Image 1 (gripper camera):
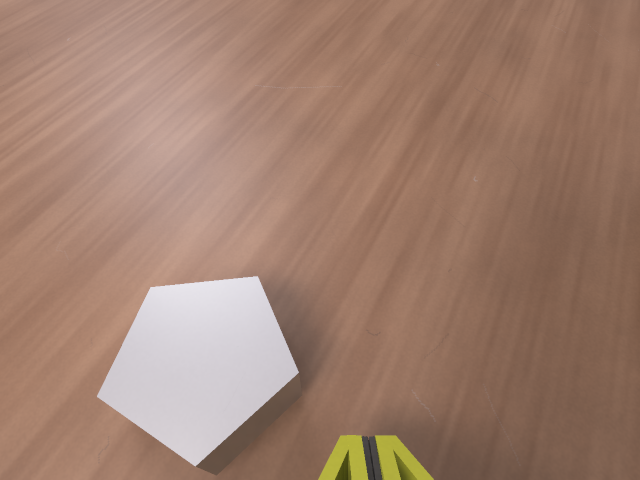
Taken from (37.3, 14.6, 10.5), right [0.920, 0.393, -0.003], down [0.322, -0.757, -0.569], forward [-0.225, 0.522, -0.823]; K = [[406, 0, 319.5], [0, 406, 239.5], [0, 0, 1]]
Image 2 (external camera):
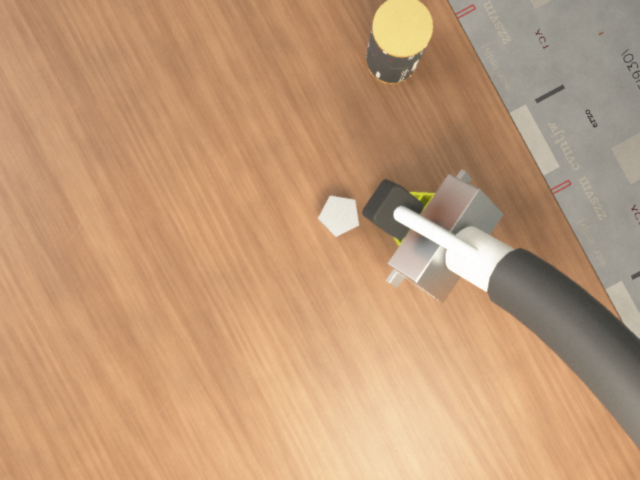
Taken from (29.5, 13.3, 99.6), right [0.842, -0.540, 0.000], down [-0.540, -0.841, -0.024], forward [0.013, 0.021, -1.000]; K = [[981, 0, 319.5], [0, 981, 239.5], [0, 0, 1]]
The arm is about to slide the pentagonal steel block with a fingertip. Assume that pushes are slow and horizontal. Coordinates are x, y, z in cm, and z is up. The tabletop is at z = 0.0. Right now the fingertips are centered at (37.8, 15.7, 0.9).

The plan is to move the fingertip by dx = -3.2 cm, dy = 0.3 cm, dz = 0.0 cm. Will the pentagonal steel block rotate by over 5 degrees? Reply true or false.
false
